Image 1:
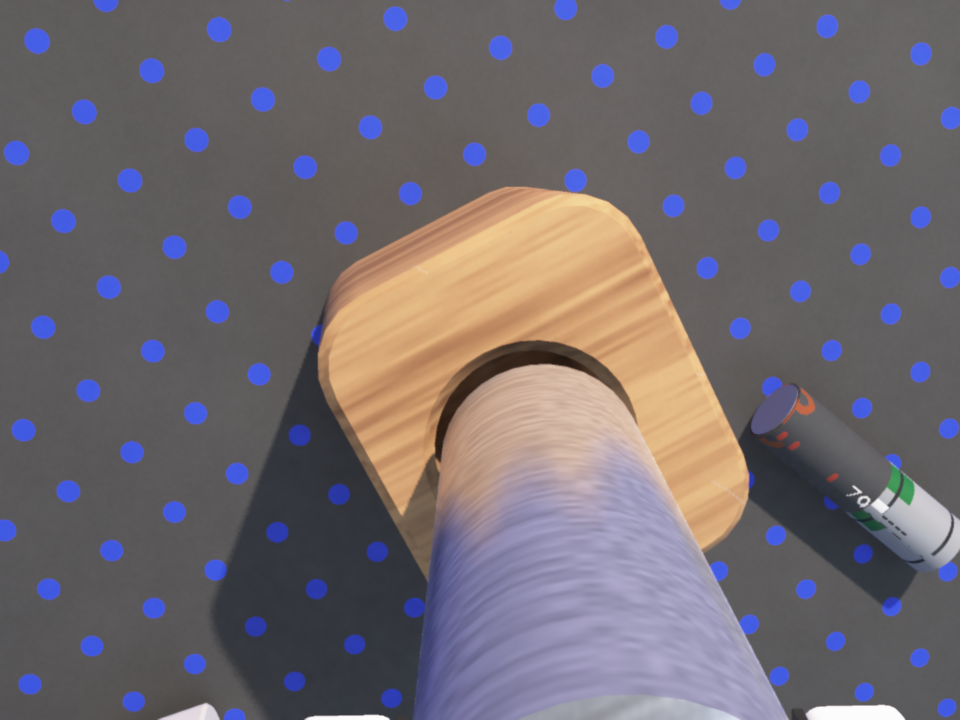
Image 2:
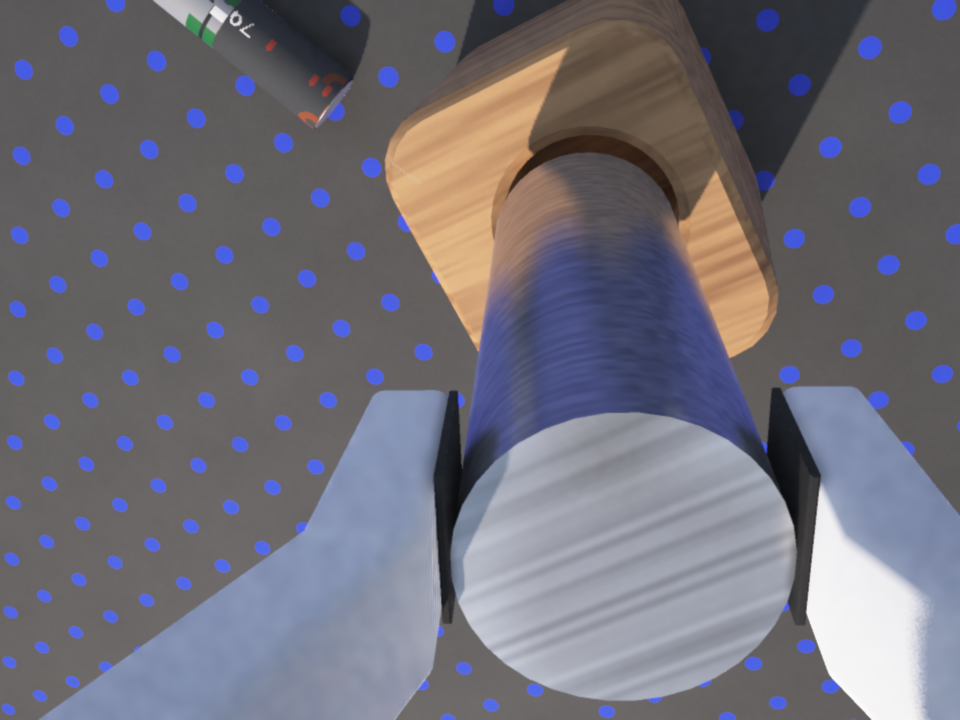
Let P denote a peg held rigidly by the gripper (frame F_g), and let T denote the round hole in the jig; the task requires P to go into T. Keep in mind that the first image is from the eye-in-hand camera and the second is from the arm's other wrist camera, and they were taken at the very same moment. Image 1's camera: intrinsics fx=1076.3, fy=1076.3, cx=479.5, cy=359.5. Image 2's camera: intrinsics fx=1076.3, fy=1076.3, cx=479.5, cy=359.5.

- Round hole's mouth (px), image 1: [532, 448]
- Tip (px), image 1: [542, 462]
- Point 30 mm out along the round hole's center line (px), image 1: [572, 509]
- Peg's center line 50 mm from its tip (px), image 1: [570, 617]
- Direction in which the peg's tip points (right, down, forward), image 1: [0.00, -0.22, 0.98]
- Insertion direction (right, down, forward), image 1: [-0.12, -0.18, 0.98]
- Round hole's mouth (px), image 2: [589, 225]
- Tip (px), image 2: [585, 242]
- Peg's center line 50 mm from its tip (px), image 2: [599, 369]
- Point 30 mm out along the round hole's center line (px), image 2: [572, 293]
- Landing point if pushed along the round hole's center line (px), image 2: [589, 225]
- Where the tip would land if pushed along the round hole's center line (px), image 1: [532, 447]
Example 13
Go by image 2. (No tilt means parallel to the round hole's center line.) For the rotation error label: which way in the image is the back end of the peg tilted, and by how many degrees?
Right, 6°
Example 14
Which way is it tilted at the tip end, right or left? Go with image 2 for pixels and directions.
left
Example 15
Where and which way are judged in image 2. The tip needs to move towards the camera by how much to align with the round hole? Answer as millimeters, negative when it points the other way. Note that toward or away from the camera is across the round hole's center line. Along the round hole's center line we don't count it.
0
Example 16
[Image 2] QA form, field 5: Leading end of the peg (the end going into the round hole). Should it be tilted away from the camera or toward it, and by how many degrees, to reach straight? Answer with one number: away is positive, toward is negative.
-4°
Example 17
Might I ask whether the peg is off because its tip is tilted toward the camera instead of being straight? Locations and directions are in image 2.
No
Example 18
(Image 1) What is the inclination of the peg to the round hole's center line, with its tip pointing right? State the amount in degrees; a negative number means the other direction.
7
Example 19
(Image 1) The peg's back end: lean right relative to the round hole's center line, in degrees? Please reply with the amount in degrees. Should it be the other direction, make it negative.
-7
